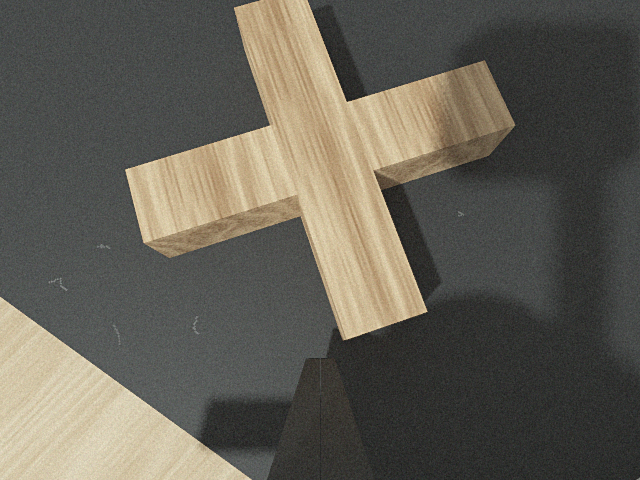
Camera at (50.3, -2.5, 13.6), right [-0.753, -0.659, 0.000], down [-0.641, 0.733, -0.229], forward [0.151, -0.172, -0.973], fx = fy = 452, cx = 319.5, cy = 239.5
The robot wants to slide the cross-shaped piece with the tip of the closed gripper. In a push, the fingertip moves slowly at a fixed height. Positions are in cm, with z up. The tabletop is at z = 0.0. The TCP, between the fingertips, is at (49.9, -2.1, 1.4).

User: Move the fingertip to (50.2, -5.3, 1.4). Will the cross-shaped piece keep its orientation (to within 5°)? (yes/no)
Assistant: no

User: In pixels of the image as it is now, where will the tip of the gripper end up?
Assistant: (389, 271)

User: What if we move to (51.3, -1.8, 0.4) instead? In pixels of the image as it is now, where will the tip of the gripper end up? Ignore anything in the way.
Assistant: (275, 341)

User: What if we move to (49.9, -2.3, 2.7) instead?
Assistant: (327, 361)

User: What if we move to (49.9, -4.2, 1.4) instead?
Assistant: (370, 307)

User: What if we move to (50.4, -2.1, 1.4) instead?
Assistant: (307, 355)
